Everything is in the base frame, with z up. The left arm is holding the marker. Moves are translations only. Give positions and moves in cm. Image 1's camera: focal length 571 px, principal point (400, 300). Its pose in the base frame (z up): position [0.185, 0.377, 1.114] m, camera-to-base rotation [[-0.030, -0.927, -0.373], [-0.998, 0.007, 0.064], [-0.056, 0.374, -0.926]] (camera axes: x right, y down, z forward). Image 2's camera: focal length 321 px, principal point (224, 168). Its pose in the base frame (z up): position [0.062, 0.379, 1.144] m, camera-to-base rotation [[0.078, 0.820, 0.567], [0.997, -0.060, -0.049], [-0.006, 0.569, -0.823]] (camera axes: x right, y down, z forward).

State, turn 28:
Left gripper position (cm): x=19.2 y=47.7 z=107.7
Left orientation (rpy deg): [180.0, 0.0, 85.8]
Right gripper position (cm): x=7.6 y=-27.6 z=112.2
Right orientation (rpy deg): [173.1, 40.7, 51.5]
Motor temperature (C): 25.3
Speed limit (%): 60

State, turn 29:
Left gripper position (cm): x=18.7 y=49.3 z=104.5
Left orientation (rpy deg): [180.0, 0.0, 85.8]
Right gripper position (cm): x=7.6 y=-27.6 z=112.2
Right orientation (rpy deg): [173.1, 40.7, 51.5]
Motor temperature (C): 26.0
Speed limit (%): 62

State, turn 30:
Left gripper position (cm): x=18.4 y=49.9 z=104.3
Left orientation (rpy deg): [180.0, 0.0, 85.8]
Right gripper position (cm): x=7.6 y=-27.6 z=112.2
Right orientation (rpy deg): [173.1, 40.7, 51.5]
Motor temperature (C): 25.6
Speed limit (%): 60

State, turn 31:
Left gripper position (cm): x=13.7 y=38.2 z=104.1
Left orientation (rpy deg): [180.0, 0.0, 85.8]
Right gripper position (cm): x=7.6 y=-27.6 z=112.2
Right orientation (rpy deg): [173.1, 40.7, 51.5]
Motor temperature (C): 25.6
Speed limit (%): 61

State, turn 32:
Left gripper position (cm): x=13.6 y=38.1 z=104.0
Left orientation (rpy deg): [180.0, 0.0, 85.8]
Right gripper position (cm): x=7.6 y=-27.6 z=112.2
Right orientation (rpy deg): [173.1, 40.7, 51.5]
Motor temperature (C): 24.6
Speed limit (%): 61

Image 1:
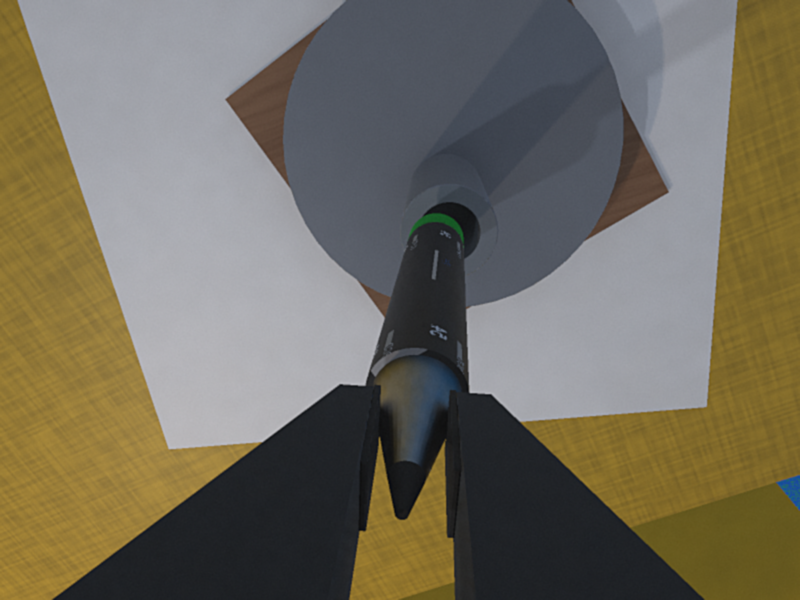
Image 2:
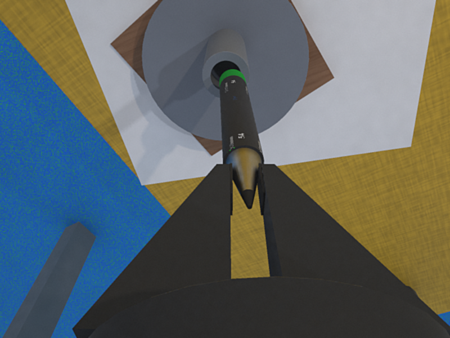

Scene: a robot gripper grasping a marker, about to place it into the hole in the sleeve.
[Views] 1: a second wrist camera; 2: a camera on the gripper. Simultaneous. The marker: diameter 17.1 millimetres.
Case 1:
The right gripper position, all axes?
x=7.6 y=-27.6 z=112.2
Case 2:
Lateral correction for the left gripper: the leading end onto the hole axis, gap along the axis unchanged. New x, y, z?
x=13.5 y=37.7 z=104.0
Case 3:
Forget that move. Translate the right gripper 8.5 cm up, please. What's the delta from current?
x=0.0 y=0.0 z=8.5
